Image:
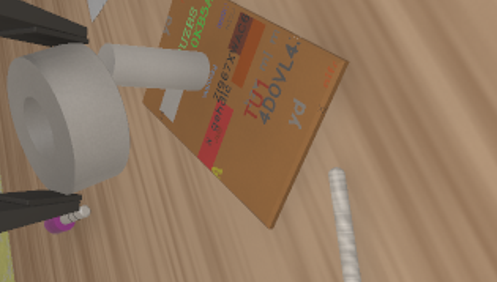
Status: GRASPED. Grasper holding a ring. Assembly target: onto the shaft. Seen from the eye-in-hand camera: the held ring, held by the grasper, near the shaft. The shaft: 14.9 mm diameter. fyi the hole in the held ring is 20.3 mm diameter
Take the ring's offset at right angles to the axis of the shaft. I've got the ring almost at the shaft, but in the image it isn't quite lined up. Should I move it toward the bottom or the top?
top

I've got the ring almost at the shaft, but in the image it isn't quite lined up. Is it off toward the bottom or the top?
bottom

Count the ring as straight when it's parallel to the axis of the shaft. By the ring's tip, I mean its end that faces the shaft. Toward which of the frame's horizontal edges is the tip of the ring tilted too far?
Toward the top edge

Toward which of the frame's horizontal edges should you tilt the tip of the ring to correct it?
Toward the bottom edge

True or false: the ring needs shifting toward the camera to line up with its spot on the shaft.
False

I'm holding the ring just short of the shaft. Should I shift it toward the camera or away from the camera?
I should shift it away from the camera.

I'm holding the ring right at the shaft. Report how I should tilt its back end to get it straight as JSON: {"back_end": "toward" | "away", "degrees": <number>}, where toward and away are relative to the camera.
{"back_end": "away", "degrees": 3}

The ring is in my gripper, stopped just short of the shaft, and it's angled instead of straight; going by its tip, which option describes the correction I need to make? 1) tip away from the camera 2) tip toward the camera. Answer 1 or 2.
2
